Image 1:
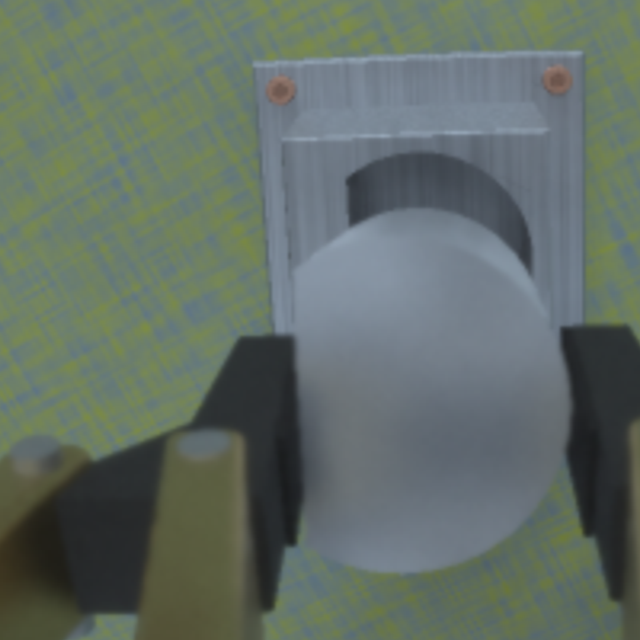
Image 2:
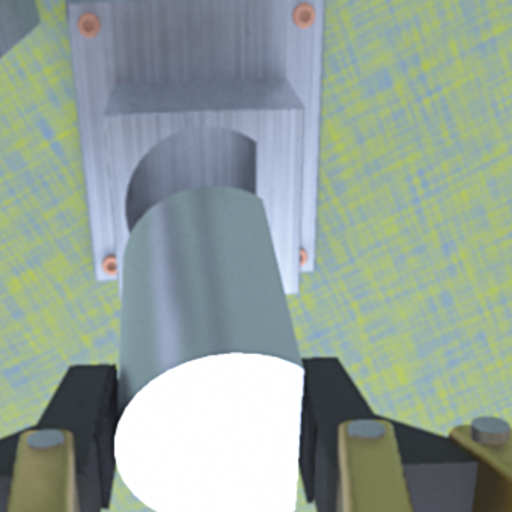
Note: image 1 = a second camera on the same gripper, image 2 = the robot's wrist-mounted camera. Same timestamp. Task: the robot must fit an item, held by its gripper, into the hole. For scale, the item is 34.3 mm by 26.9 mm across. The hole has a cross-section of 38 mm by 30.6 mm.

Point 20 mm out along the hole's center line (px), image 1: (418, 297)
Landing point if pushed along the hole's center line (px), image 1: (422, 264)
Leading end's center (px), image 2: (210, 268)

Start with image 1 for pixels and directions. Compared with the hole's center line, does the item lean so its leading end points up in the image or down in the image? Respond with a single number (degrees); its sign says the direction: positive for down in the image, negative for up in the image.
9

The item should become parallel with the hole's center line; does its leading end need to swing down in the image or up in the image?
Up
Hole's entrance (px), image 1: (420, 263)
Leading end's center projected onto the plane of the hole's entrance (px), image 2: (205, 209)
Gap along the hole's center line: 36.1 mm
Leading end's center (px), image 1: (419, 330)

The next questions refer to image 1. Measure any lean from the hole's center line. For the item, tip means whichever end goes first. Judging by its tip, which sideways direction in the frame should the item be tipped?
Left
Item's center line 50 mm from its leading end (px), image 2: (231, 442)

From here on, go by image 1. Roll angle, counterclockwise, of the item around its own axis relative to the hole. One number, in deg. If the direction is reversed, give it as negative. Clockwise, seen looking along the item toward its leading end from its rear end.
0
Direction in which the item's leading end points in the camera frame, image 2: [-0.05, -0.64, 0.76]
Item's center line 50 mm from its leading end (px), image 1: (397, 407)
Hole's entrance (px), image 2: (206, 210)
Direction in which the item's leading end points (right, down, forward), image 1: [0.04, -0.20, 0.98]
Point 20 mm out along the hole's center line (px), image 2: (209, 240)
